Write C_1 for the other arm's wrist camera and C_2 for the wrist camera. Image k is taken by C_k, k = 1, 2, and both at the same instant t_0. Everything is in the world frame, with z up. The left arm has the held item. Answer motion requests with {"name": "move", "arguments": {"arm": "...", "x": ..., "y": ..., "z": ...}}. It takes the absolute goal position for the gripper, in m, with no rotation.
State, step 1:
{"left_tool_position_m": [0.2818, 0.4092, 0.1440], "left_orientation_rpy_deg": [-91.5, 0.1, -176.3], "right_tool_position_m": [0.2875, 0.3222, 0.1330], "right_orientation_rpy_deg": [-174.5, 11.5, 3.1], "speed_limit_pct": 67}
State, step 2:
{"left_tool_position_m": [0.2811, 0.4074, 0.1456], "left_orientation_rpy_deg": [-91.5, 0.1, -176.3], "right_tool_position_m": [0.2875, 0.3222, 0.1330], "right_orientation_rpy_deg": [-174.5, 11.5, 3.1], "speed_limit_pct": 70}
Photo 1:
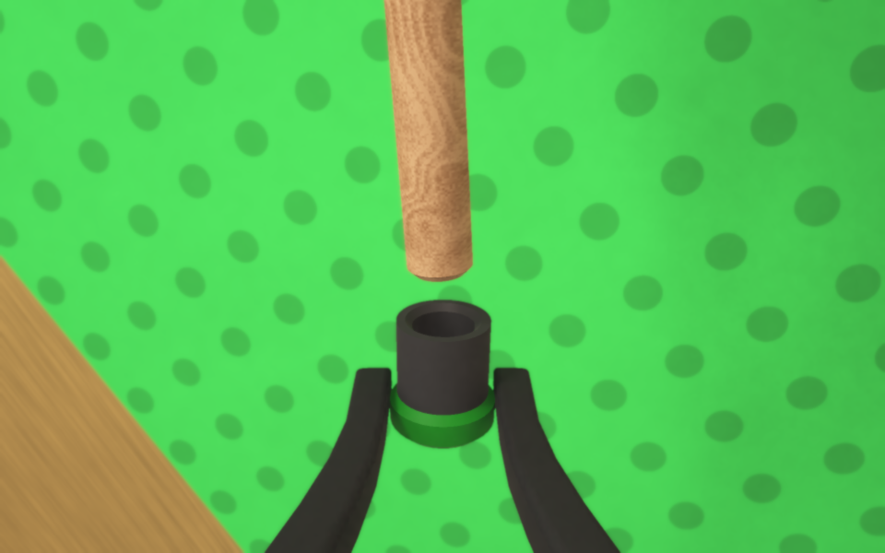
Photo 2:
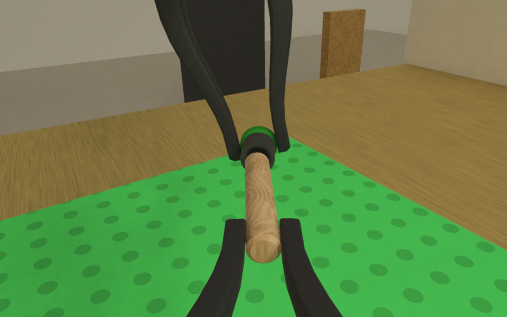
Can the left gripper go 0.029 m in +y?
{"name": "move", "arguments": {"arm": "left", "x": 0.2811, "y": 0.4364, "z": 0.1456}}
